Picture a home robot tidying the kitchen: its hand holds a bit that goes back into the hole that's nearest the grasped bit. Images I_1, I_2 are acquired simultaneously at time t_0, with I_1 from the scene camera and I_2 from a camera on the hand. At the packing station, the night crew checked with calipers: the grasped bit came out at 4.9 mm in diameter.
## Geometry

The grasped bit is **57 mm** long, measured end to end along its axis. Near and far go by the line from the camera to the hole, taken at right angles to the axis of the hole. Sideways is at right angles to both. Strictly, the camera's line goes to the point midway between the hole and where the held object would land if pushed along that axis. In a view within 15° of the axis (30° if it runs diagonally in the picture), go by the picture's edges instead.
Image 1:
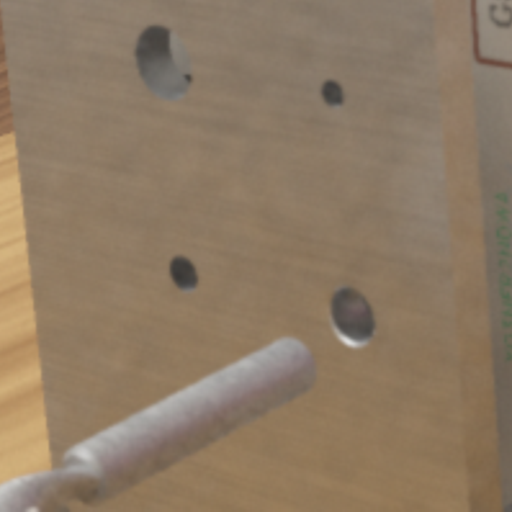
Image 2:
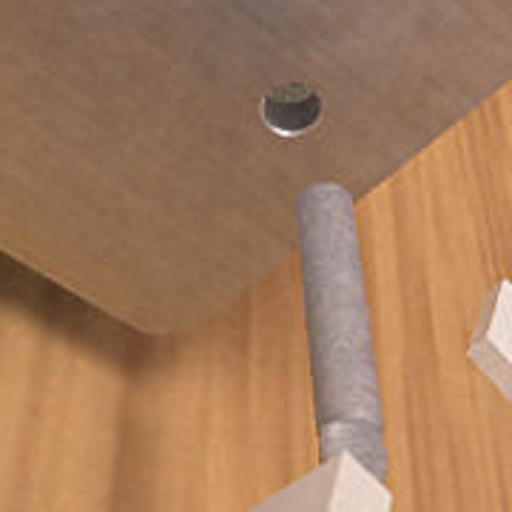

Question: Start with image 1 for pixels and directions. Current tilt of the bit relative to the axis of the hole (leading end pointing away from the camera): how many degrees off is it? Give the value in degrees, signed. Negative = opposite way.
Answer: +1
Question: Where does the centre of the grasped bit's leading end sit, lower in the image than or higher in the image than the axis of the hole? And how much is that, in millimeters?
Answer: 1.5 mm lower
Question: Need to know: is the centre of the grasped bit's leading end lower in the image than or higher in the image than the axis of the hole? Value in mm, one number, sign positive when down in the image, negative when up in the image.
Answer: +1.5
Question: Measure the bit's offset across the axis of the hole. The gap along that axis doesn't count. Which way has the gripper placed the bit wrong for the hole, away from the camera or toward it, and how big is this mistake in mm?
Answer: Toward the camera, 2.6 mm.
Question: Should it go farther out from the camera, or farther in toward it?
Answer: Farther out from the camera, 2.6 mm.
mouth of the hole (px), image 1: (350, 316)
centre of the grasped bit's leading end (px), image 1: (298, 363)
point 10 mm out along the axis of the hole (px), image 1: (275, 355)
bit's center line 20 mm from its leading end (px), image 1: (132, 451)
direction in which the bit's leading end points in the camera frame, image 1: [0.63, -0.21, 0.75]
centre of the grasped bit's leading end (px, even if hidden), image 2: (323, 201)
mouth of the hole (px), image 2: (291, 110)
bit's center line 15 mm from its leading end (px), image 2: (338, 327)
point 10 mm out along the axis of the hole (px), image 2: (297, 181)
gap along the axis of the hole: 10.3 mm
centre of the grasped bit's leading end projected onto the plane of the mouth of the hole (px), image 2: (315, 127)
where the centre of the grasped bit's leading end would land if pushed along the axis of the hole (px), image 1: (376, 321)
